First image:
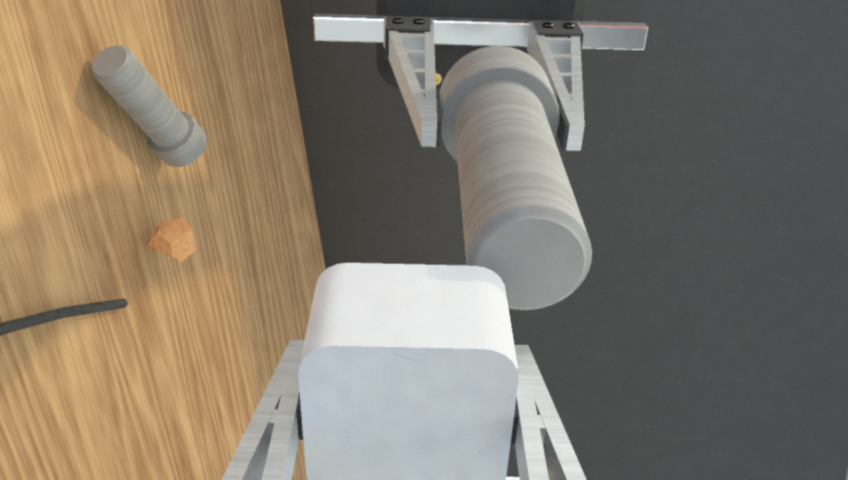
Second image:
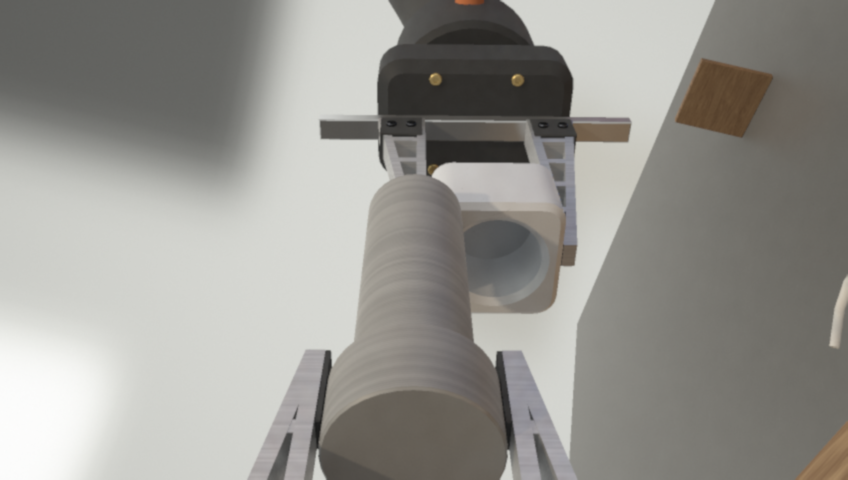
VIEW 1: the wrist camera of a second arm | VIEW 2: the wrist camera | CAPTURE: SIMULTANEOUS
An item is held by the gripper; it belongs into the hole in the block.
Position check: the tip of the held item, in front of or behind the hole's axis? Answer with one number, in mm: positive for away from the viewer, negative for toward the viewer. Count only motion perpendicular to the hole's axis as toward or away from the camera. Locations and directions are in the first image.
-15

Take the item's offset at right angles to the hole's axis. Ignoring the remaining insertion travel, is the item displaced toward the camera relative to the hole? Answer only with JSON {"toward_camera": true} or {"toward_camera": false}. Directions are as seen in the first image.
{"toward_camera": true}

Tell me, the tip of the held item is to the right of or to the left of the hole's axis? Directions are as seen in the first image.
Right

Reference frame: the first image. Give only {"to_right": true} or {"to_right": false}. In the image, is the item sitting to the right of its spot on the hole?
{"to_right": true}
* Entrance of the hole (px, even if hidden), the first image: [410, 335]
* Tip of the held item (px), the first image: [530, 265]
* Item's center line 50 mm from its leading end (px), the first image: [507, 160]
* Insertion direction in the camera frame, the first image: [0.00, 0.53, -0.85]
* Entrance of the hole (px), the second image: [496, 263]
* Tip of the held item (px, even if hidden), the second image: [414, 212]
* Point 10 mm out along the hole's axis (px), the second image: [499, 282]
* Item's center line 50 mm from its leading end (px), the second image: [414, 317]
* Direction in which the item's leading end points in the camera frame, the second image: [-0.01, -0.52, 0.85]
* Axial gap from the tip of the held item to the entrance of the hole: 1 mm
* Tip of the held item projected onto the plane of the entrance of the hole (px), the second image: [415, 209]
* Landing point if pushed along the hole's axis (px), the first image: [530, 269]
